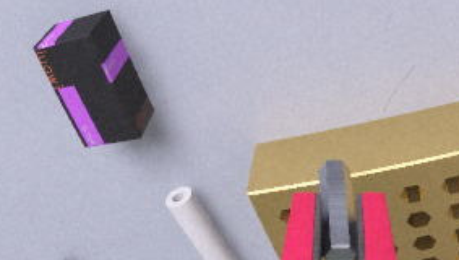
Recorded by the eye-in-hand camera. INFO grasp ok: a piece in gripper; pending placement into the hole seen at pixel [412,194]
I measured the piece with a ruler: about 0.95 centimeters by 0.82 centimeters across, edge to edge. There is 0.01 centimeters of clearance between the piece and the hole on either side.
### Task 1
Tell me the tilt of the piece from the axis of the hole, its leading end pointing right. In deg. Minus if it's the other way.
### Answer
-3
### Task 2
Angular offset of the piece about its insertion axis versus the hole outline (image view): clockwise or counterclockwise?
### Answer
clockwise
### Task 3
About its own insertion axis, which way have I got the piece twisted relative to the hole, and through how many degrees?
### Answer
Clockwise, through 14 degrees.
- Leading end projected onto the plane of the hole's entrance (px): [334, 124]
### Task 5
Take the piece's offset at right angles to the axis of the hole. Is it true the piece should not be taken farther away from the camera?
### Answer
No
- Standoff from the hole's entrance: 22.7 mm
